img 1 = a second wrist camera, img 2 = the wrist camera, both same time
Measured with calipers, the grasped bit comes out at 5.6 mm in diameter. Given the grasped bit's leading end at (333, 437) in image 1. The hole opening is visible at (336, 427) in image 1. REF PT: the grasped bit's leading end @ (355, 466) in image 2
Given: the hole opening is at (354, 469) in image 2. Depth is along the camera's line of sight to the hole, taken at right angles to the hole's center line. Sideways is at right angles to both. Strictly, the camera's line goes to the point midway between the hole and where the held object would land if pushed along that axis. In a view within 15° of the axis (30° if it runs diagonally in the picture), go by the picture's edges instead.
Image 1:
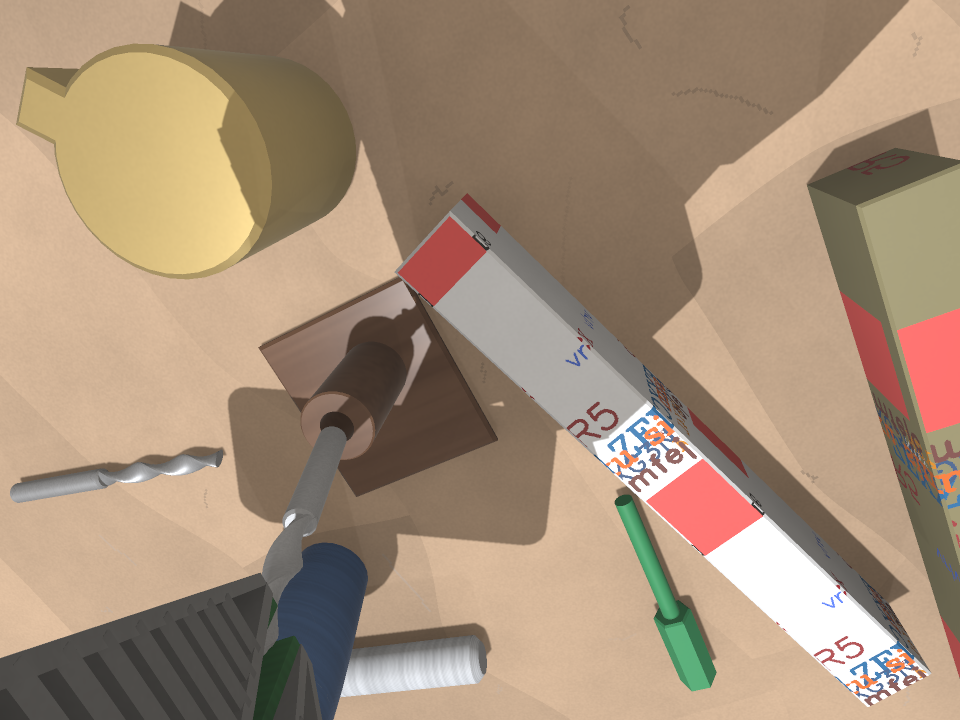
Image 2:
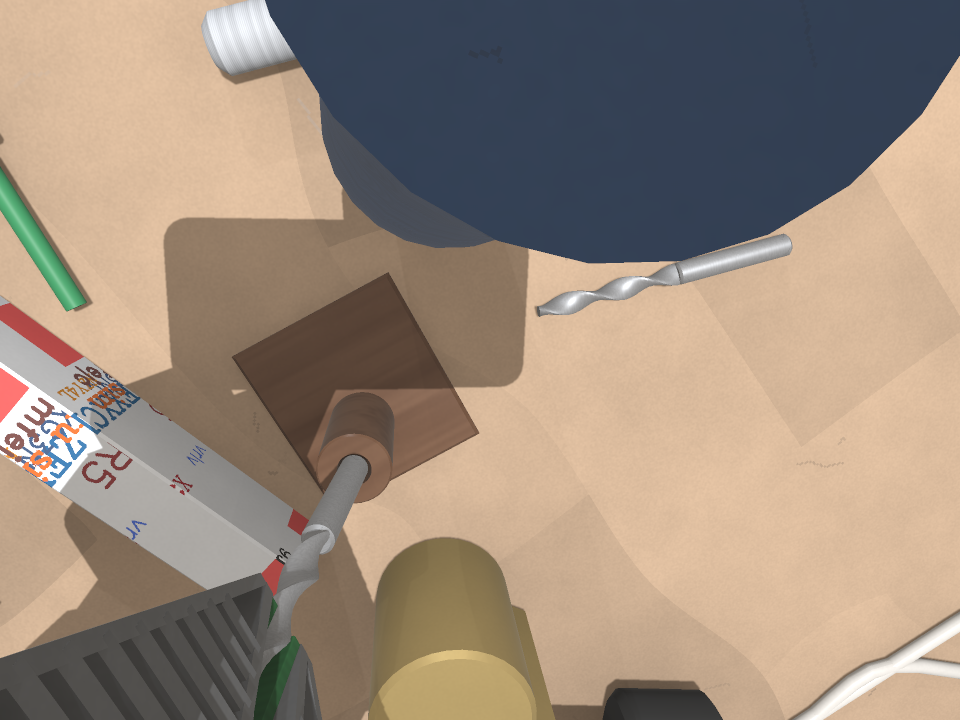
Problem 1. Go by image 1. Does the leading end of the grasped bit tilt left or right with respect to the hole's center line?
Left
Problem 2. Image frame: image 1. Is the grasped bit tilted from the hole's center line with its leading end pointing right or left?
Left
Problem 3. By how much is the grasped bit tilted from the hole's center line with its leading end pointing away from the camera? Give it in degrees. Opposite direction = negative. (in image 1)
5
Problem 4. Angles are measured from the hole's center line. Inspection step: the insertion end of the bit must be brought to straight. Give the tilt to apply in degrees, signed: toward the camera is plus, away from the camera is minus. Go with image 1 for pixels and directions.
5°
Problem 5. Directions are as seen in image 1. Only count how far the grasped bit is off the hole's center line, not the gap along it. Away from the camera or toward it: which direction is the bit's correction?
Toward the camera.
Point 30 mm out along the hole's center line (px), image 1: (277, 515)
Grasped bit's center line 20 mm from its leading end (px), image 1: (311, 493)
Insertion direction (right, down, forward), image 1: [0.12, -0.38, 0.92]
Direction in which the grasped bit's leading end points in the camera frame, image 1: [-0.02, -0.38, 0.93]
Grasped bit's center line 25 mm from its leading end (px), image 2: (323, 528)
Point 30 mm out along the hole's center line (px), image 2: (340, 546)
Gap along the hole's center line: 1.7 mm
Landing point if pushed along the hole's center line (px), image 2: (355, 463)
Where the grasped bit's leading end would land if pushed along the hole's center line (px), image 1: (335, 433)
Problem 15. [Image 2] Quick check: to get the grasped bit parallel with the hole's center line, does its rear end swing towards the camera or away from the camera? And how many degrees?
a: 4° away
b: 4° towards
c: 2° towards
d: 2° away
c
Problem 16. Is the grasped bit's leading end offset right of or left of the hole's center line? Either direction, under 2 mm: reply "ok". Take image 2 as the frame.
ok
